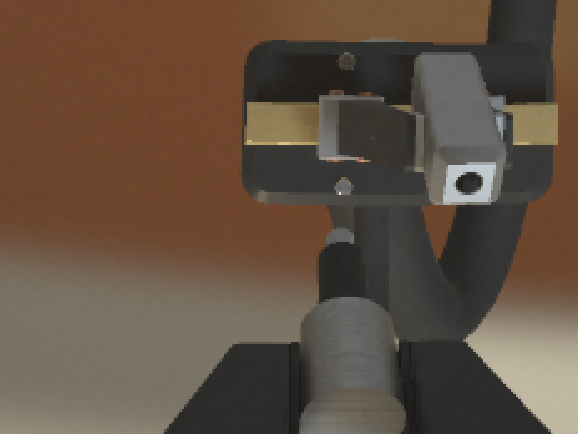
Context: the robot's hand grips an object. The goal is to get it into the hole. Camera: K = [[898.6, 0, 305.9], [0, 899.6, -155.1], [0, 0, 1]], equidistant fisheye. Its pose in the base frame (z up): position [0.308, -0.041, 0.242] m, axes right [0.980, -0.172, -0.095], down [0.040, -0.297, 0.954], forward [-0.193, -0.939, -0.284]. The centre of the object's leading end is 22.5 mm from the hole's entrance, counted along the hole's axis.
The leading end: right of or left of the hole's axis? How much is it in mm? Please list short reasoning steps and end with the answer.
Leading end at (339, 238), hole at (469, 183)
Gap along the axis ≈ 22.5 mm
Pushed straight in, it lands at (335, 154)
Its miss has a component of 127.8 px left
Scale that way ≈ 5.6 px/mm
Offset = 127.8 / 5.6 = 22.8 mm
=> 22.8 mm left
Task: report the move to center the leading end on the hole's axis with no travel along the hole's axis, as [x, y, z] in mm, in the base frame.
[23.9, -8.4, 3.9]
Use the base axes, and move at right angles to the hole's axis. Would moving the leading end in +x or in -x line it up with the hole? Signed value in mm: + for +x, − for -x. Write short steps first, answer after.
Move right ≈ 22.8 mm, along [0.97, -0.07, -0.24]
Move away from the camera ≈ 11.6 mm, along [0.15, -0.58, 0.80]
x: 22.8 × 0.97 + 11.6 × 0.15 = 23.9 mm
=> 23.9
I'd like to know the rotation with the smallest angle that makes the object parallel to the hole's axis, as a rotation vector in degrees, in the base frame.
[7, -2, 0]
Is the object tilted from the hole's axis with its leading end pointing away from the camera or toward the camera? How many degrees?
7 deg away
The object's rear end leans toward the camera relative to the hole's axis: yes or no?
Yes
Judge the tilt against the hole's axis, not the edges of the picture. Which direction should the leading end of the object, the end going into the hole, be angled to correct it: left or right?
right
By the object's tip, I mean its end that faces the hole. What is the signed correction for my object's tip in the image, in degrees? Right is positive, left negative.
2°
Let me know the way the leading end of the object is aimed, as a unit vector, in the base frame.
[-0.20, -0.87, -0.44]
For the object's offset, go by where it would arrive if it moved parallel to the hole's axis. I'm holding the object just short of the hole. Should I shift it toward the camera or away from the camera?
I should shift it away from the camera.
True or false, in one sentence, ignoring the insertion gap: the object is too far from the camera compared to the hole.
False, it is not too far from the camera.
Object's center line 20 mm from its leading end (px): (345, 319)
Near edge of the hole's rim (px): (468, 173)
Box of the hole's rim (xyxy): [456, 172, 482, 193]
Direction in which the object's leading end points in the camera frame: [-0.01, -0.17, 0.99]
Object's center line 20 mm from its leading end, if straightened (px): (344, 331)
